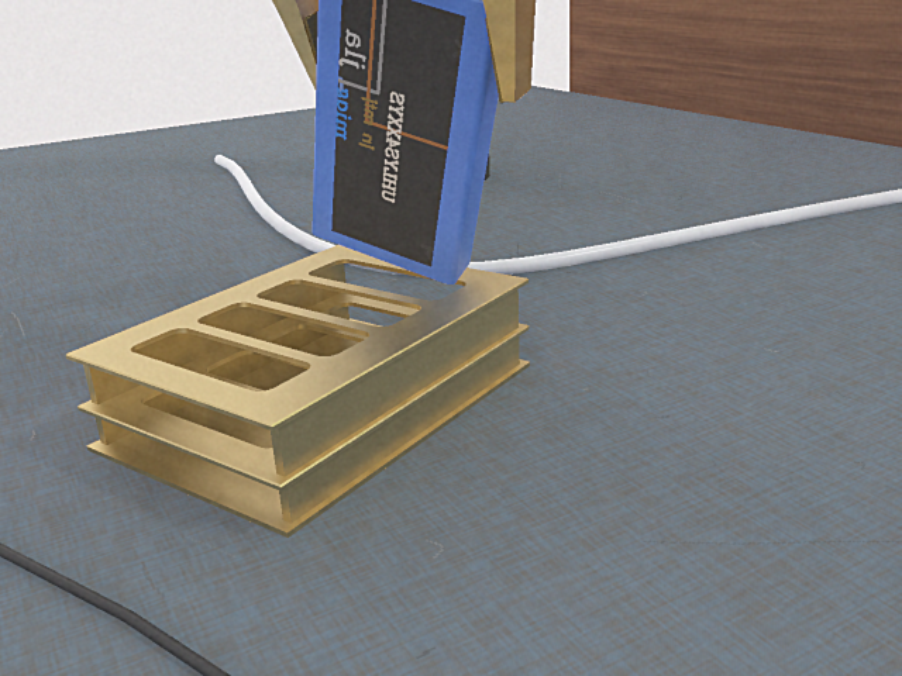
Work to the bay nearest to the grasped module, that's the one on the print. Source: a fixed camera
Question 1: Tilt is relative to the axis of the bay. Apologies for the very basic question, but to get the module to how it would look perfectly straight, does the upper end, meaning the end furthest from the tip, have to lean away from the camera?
Yes
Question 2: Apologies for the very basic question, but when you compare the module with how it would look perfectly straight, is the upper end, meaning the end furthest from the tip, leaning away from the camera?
No
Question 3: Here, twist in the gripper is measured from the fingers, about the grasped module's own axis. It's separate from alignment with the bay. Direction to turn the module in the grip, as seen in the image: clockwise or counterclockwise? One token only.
clockwise
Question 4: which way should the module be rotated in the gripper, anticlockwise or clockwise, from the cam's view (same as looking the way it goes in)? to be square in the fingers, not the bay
clockwise
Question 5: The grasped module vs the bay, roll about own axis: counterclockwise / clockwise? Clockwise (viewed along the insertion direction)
Counterclockwise
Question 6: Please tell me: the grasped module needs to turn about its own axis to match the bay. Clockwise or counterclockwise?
Clockwise
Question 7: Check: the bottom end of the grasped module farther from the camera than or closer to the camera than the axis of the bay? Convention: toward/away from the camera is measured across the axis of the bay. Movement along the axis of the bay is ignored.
Farther
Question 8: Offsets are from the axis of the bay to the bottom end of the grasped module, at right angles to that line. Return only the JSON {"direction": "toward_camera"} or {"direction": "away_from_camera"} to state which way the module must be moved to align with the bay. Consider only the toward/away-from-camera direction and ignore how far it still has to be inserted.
{"direction": "toward_camera"}
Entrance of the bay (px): (385, 278)
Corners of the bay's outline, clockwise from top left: (303, 274), (342, 257), (471, 282), (435, 302)
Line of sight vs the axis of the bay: 70.9 degrees
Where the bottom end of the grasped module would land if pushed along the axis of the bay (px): (392, 273)
